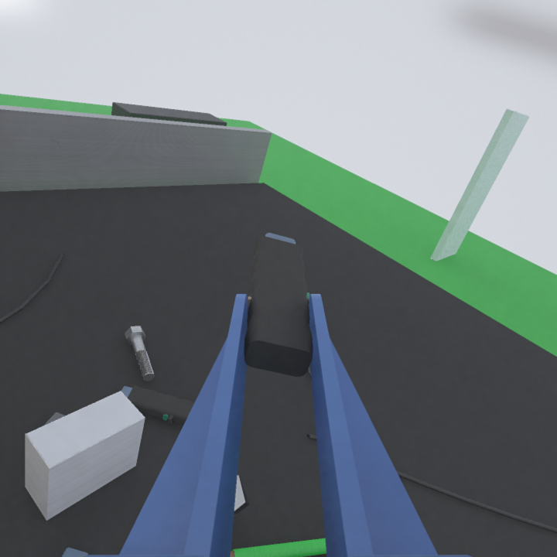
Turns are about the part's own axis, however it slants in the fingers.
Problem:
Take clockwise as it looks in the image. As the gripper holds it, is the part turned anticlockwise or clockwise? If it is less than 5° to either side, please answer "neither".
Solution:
Clockwise

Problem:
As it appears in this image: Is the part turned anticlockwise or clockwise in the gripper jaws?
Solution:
Clockwise

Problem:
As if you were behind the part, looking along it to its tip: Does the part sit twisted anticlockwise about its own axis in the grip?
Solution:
No

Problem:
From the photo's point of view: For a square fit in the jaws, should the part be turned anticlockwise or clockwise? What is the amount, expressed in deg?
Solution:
16° anticlockwise
